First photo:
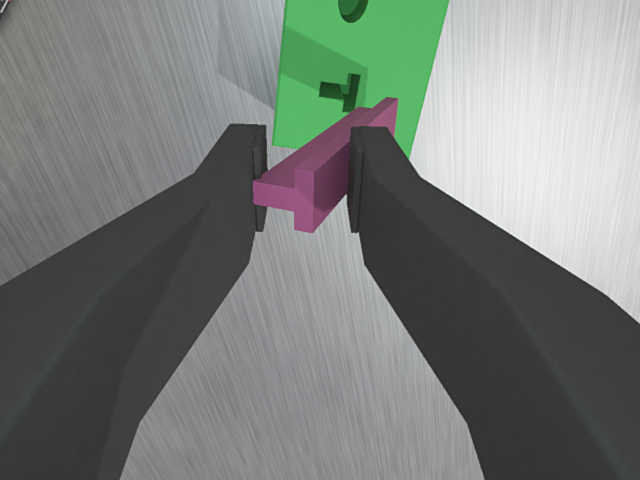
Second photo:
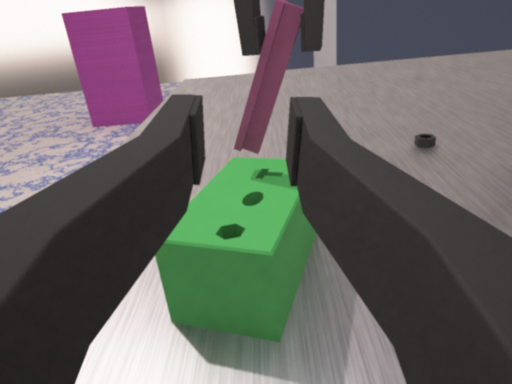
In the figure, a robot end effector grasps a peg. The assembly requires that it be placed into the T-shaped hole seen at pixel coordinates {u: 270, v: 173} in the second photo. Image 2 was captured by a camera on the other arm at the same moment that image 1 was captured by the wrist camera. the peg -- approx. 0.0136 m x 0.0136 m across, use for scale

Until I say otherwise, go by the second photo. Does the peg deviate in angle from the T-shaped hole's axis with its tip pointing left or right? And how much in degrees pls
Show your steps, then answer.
Tip at [247, 148]
50 mm back along its center line: [274, 61]
If it were straight, that would be at [238, 56]
The difference has a component of 35.1 px right
At about 1.97 px/mm, that's 35.1 / 1.97 = 17.8 mm
Its back end leans asin(17.8 / 50) = 21° that way, so its tip points left
Answer: Left, 21 degrees
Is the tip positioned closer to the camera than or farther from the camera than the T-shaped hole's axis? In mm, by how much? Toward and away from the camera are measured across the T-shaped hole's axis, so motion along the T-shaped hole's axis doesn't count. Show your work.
The second photo: tip at [247, 148], T-shaped hole at [270, 173]
The first photo: tip at [376, 116], T-shaped hole at [338, 92]
Let g be the gap along the axis, d the offset away from the second photo's camera, and s the offset to the right in the second photo
s ≈ -11.4 mm
In the second photo it looks 15.3 mm out along the axis: 0.92 g + 0.4 d + 0.01 s = 15.3
In the first photo it looks 10.9 mm out along the axis: 0.23 g + 0.97 d - 0.05 s = 10.9
Solving: g = 13.5 mm, d = 7.4 mm
Answer: Farther, 7.4 mm
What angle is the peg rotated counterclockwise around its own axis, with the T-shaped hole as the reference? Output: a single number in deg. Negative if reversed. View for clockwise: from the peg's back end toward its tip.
7
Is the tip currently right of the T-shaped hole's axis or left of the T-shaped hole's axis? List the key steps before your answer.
Tip at [247, 148], T-shaped hole at [270, 173]
Gap along the axis ≈ 13.5 mm
Pushed straight in, it lands at [249, 170]
Its miss has a component of 19.8 px left
Scale that way ≈ 1.74 px/mm
Offset = 19.8 / 1.74 = 11.4 mm
Answer: Left
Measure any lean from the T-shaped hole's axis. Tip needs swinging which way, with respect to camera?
Toward the camera.
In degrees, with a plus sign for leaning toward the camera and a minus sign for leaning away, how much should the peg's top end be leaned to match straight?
-7°
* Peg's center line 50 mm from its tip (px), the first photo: [327, 159]
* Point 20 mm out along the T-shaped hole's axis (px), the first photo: [341, 106]
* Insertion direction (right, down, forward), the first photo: [-0.02, -0.51, 0.86]
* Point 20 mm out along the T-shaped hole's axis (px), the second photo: [267, 139]
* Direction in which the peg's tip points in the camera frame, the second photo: [-0.28, 0.81, 0.51]
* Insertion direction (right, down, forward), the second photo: [0.09, 0.89, 0.44]
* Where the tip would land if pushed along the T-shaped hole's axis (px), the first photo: [372, 106]
